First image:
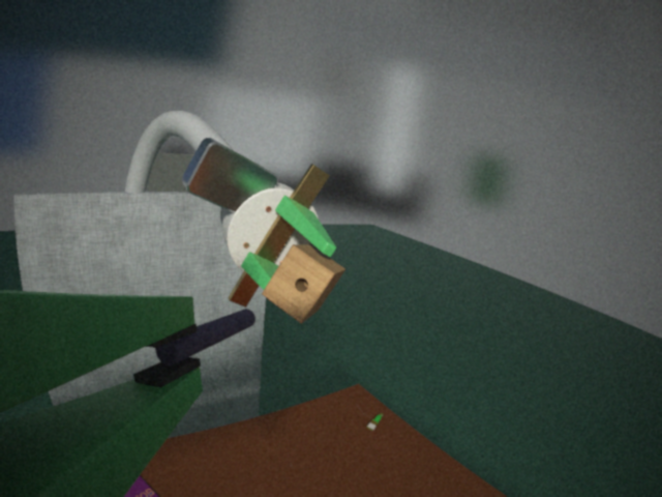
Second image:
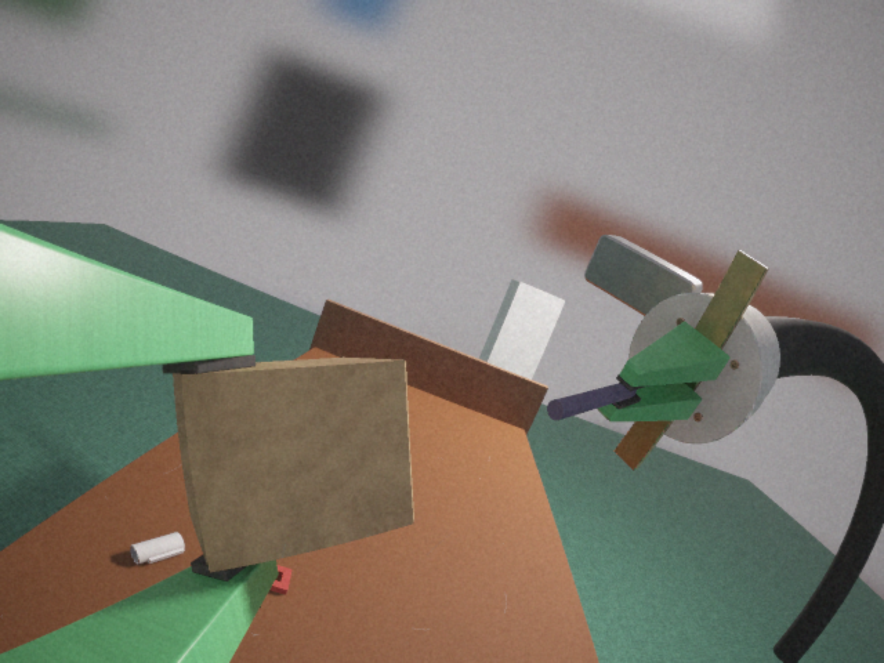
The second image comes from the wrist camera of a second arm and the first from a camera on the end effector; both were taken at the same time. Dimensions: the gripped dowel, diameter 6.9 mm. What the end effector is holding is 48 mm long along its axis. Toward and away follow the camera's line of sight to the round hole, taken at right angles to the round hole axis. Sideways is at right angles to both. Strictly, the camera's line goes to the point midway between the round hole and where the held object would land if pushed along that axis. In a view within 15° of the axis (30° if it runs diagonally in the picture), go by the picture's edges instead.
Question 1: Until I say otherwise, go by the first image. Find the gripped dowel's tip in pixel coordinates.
(246, 318)
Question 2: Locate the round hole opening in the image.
(301, 284)
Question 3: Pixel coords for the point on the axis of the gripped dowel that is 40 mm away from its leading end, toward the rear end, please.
(184, 344)
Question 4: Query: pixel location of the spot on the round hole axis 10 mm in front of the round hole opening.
(296, 286)
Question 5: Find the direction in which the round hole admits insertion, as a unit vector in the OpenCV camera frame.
[0.19, 0.00, 0.98]
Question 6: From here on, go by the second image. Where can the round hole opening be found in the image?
(371, 425)
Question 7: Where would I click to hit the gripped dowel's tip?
(555, 410)
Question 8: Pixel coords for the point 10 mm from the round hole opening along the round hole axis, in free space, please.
(408, 419)
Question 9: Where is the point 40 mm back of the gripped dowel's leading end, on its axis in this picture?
(619, 392)
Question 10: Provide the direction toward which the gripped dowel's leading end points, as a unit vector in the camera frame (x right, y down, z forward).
[-0.80, 0.05, -0.60]
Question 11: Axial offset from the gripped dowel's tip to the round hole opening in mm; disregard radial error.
65.4 mm
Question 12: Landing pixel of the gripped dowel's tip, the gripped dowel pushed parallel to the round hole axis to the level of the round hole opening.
(370, 449)
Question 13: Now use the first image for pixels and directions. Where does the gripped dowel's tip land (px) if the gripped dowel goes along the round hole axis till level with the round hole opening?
(297, 294)
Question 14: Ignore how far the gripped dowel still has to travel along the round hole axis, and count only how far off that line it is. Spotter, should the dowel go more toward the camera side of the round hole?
Yes
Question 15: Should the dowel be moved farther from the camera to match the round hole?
No
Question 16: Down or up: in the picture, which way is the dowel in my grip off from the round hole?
down
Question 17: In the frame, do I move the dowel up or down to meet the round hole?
up
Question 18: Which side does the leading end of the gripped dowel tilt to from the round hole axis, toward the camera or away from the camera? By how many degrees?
away, 1°
